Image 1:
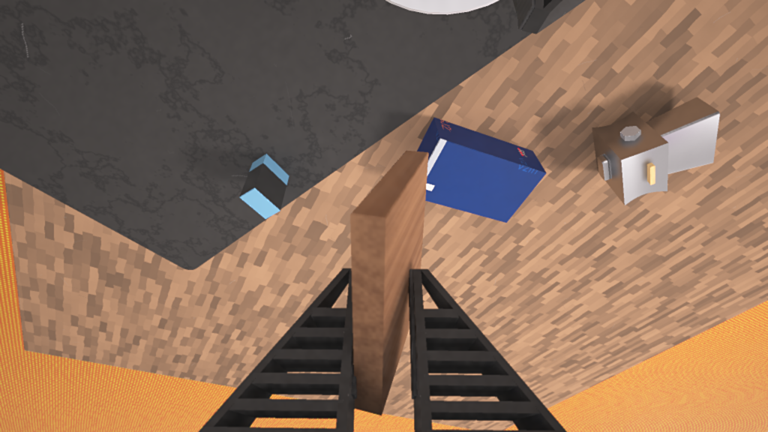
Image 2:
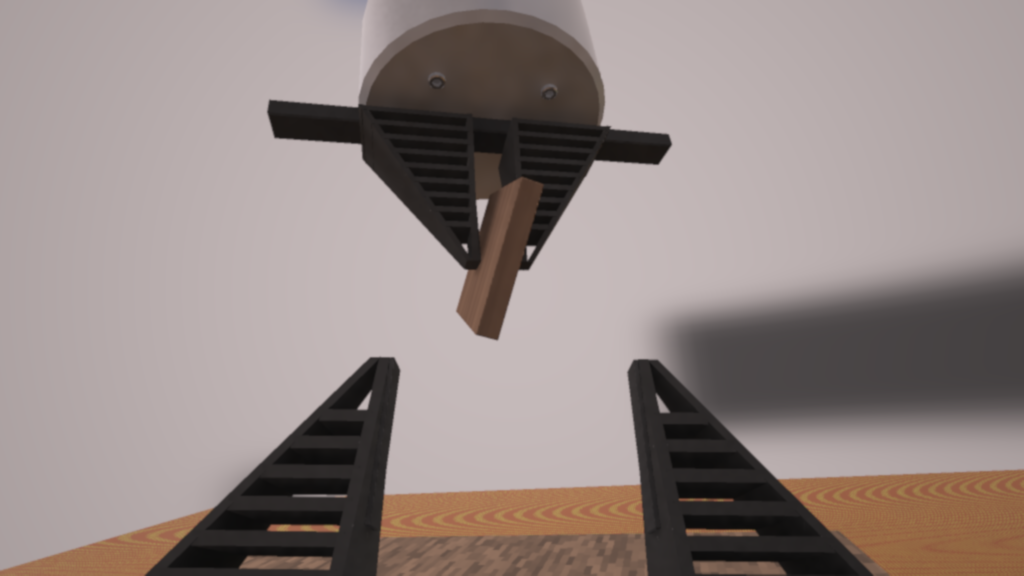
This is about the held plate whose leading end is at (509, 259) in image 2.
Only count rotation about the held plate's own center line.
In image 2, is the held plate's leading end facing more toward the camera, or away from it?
Toward
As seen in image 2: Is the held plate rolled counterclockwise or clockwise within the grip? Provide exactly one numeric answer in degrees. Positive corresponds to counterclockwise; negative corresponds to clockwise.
-15.2
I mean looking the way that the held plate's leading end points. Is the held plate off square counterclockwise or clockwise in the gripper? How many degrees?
Counterclockwise, 15.2 deg
